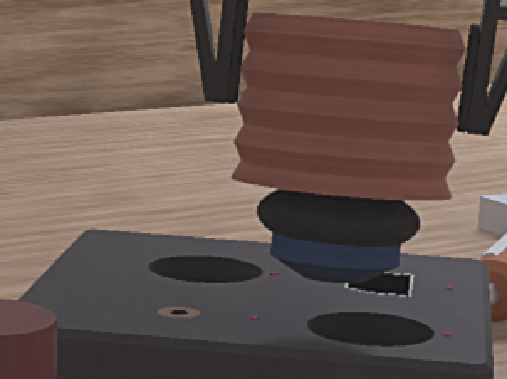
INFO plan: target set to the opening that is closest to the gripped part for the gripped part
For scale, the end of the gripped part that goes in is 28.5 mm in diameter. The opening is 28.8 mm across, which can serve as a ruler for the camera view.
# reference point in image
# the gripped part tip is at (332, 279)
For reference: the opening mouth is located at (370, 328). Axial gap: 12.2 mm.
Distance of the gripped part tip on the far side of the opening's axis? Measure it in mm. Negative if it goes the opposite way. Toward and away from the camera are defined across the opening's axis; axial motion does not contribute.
-5.6

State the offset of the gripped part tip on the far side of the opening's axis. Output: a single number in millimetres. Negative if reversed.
-5.6

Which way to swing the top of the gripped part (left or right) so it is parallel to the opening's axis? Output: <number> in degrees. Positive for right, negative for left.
-1

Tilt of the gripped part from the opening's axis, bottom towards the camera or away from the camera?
towards

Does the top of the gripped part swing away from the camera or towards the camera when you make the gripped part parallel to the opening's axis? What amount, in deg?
7 deg towards
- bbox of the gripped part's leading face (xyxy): [303, 274, 361, 283]
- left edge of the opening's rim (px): (306, 324)
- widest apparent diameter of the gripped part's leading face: 59 px
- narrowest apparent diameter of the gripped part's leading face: 7 px
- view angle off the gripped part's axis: 83 deg
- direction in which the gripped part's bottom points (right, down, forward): [-0.08, 0.99, 0.07]
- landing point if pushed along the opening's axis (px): (329, 332)
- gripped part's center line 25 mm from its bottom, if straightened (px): (339, 168)
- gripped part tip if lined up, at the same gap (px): (373, 276)
